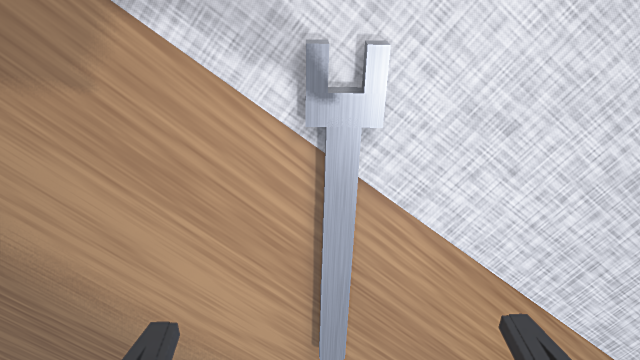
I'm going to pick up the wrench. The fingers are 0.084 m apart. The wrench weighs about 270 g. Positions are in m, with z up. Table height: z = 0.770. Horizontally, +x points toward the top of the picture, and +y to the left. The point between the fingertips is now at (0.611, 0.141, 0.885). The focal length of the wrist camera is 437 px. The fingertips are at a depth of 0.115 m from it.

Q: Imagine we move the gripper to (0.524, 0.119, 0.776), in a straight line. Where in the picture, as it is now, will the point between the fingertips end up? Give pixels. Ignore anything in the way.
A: (362, 289)

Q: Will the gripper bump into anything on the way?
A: No
